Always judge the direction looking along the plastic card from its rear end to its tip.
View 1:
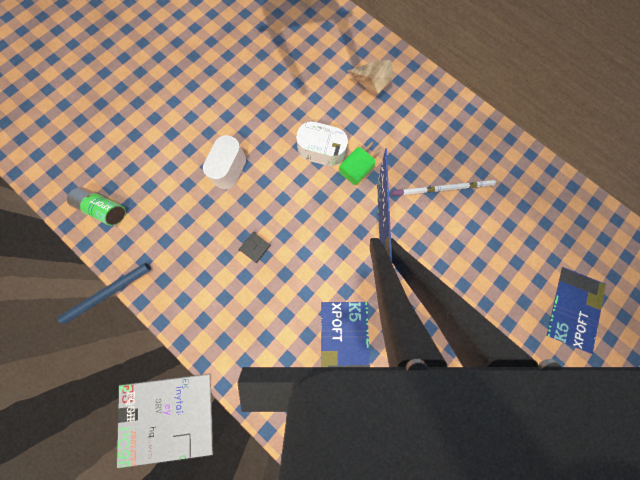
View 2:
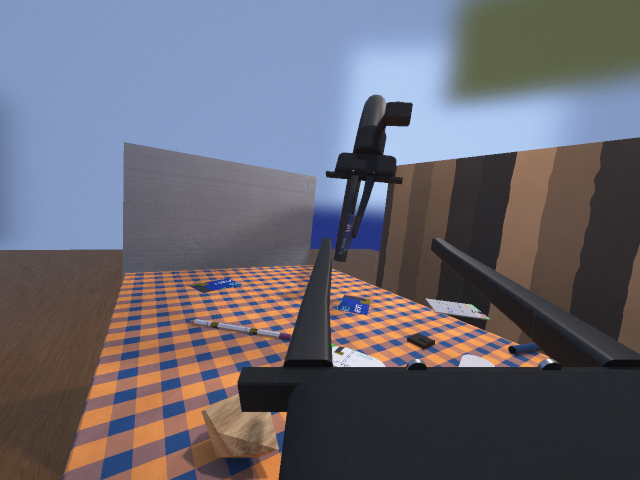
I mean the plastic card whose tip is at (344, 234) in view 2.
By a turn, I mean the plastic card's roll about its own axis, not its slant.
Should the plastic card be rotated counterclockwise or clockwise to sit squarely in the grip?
Clockwise
